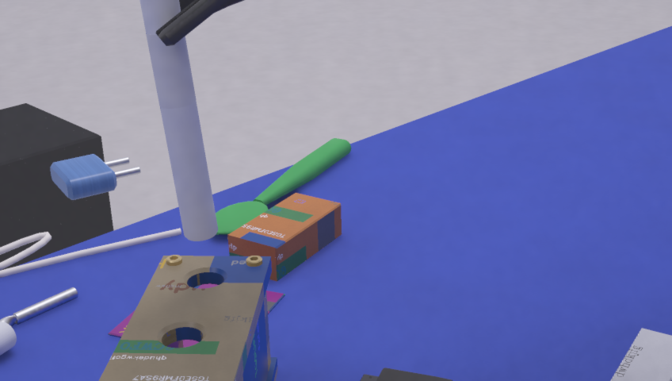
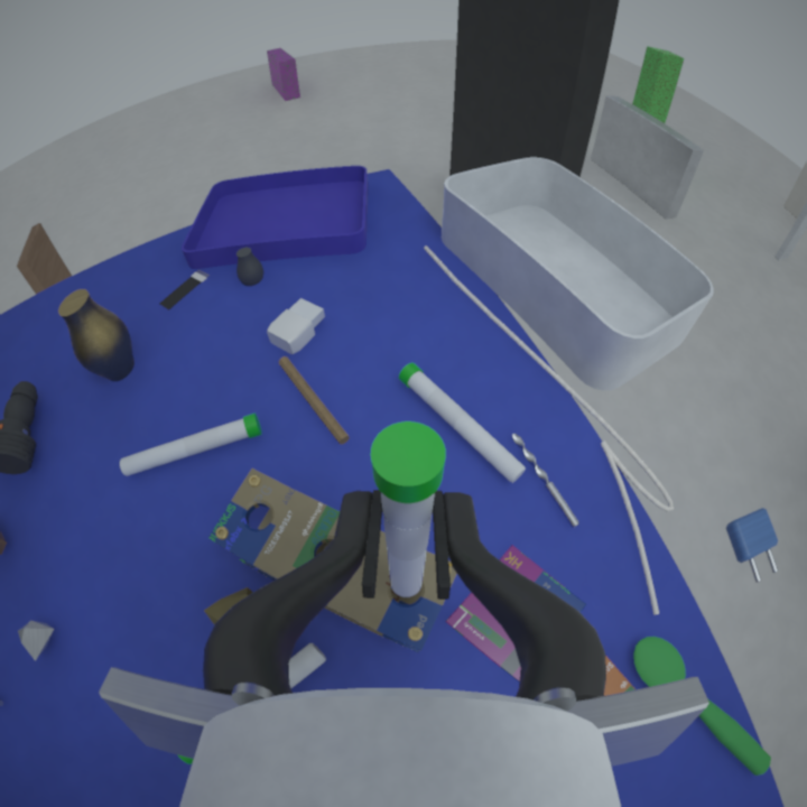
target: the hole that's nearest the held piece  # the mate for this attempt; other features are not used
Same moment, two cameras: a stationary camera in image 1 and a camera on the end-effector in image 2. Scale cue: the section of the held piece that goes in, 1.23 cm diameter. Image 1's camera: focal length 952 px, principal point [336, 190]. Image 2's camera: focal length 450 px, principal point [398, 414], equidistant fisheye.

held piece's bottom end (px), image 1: [201, 233]
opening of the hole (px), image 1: [205, 277]
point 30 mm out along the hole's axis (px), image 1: [198, 202]
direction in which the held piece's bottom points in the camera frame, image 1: [0.10, 0.90, 0.42]
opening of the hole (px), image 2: [406, 589]
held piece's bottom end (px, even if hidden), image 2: [406, 582]
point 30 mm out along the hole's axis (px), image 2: [406, 576]
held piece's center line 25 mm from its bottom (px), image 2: [406, 565]
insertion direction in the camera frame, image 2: [0.02, 0.52, 0.85]
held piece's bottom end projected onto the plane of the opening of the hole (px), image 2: [406, 589]
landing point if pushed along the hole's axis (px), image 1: [205, 277]
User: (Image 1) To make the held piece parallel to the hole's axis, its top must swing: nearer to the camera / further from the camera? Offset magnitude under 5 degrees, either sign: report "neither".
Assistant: neither
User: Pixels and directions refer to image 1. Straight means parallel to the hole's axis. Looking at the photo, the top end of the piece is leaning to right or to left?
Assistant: left
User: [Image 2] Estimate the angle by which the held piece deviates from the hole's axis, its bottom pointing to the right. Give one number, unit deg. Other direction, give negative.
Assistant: 0
